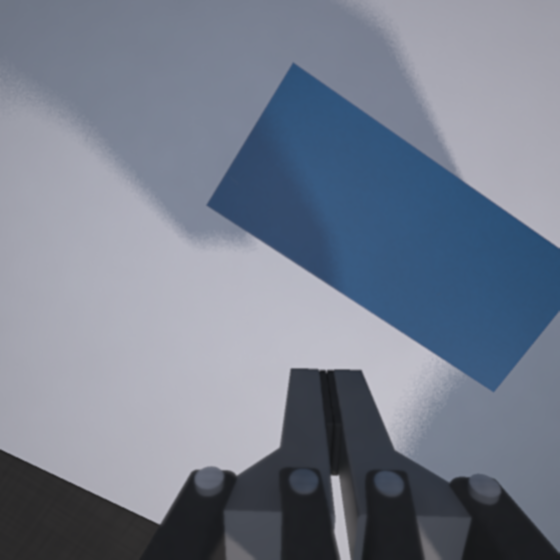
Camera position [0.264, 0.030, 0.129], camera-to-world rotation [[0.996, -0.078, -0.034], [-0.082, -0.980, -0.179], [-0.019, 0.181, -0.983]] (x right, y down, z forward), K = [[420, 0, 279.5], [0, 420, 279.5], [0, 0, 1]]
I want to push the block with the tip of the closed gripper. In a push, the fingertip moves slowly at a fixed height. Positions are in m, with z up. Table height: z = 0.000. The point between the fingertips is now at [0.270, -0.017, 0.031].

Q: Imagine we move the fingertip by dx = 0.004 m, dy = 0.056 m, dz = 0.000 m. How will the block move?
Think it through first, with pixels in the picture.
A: The push goes from [324, 392] to [328, 157].
In the picture, it goes mostly up.
The center of mass is at [379, 231]. Projected to the push's height, it's at [388, 234].
The push's line passes left of the center of mass.
Pushing up, left of the center of mass, turns it clockwise.
Answer: It slides, and turns clockwise by about 35° (seen from above).

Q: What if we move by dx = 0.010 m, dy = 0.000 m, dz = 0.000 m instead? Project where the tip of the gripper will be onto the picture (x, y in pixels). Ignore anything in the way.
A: [366, 389]
